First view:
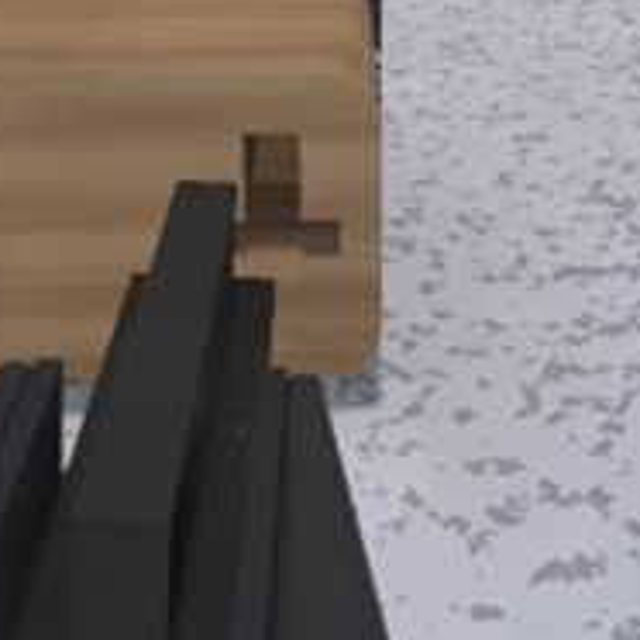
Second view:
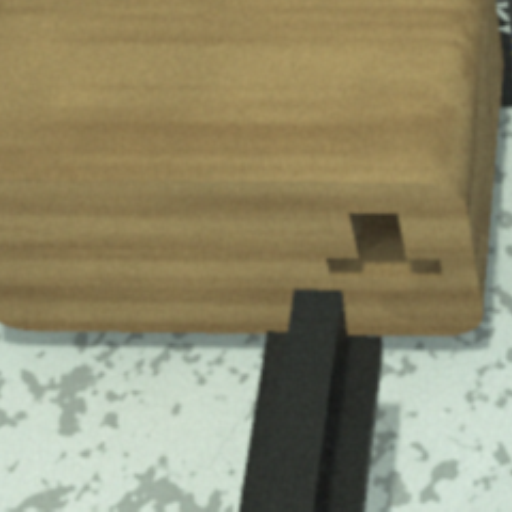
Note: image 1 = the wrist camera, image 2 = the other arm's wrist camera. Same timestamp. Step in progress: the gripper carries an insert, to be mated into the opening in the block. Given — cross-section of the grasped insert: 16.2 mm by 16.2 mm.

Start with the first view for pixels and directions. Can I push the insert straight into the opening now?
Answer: Not yet. Twist the insert 4° counterclockwise, as seen from its rear end. Shift the insert 6.7 mm right and 2.1 mm toward the camera. Then slide it straight in.
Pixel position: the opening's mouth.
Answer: [272, 196]
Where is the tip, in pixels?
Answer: [205, 248]
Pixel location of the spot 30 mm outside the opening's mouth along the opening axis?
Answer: [256, 325]
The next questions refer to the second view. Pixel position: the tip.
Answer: [322, 320]
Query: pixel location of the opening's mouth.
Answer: [380, 246]
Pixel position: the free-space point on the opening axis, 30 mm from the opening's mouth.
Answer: [357, 436]
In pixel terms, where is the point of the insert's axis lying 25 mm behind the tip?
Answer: [299, 486]
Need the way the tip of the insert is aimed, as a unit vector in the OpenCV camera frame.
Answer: [0.05, -0.74, 0.67]
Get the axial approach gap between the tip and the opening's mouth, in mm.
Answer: 11.9 mm
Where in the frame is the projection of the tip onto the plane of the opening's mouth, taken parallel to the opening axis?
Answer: [332, 248]
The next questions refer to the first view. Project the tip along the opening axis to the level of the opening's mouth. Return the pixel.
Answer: [215, 203]
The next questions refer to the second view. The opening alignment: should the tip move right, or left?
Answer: Right
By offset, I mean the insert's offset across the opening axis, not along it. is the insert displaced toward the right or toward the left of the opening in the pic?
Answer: toward the left
